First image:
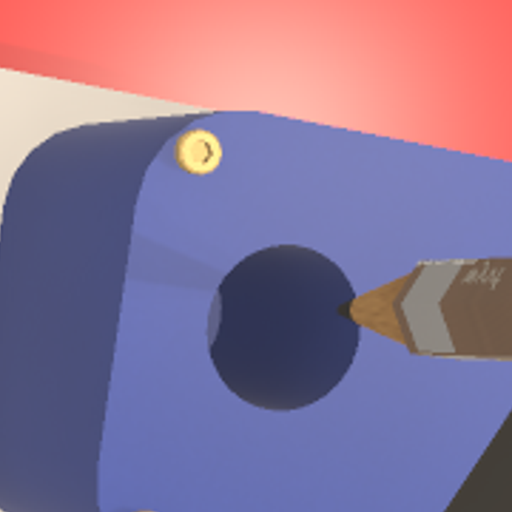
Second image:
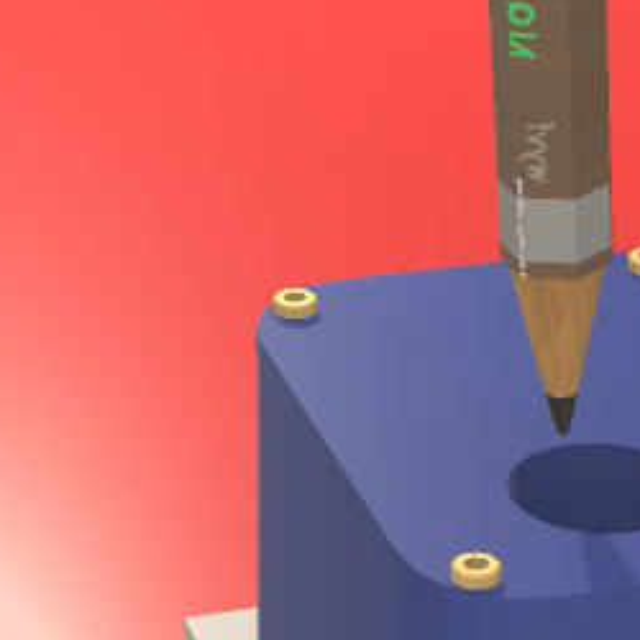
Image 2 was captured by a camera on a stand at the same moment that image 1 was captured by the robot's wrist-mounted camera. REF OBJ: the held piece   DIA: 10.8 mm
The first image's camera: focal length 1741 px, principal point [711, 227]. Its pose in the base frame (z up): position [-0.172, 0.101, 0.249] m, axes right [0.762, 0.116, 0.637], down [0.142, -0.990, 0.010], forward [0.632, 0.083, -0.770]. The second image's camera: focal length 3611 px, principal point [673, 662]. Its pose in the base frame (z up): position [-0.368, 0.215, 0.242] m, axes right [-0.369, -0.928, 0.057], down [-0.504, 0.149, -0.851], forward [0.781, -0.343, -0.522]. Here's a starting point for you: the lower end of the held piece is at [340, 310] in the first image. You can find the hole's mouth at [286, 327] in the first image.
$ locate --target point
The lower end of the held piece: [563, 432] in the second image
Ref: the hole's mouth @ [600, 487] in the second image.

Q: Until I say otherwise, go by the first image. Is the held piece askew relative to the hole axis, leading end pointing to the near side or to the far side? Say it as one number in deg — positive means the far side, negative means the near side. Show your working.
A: If it were straight, the held piece would be seen about 28° from end-on
It's seen about 32° from end-on
Its rear end leans 32 - 28 = 4° to the far side, so its leading end points to the near side
Answer: -4
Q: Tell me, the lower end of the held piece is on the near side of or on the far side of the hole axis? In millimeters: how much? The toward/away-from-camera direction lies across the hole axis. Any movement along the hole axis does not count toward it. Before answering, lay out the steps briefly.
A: The first image: leading end at [340, 310], hole at [286, 327]
The second image: leading end at [563, 432], hole at [600, 487]
Let g be the gap along the axis, d the offset away from the first image's camera, and s the offset downward in the first image
s ≈ -2.5 mm
In the first image it looks 5.4 mm out along the axis: 0.44 g + 0.9 d + 0.01 s = 5.4
In the second image it looks 5.1 mm out along the axis: 0.88 g + 0.44 d + 0.19 s = 5.1
Solving: g = 4.4 mm, d = 3.9 mm
Answer: 3.9 mm to the far side
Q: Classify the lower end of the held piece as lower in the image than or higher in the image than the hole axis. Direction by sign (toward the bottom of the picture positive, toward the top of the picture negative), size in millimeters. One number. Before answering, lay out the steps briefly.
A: Leading end at [340, 310], hole at [286, 327]
Gap along the axis ≈ 4.3 mm
Pushed straight in, it lands at [322, 308]
Its miss has a component of 23.2 px toward the top of the picture
Scale that way ≈ 9.22 px/mm
Offset = 23.2 / 9.22 = 2.5 mm
Answer: -2.5
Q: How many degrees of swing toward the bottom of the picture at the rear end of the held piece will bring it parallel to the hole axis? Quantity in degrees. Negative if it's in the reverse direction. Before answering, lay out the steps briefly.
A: Leading end at [340, 310]
20 mm back along its center line: [448, 310]
If it were straight, that would be at [436, 319]
The difference has a component of 10.9 px toward the top of the picture
At about 10.12 px/mm, that's 10.9 / 10.12 = 1.1 mm
Its rear end leans asin(1.1 / 20) = 3° that way, so its leading end points toward the bottom of the picture
Answer: 3
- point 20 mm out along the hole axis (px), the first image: [376, 338]
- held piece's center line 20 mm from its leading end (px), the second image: [556, 239]
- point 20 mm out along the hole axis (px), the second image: [610, 299]
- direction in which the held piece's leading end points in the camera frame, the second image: [0.02, 0.87, 0.49]
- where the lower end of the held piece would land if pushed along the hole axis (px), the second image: [561, 472]
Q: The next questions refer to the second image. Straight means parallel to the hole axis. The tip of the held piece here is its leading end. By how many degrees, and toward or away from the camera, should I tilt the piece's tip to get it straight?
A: 2 degrees, away from the camera.
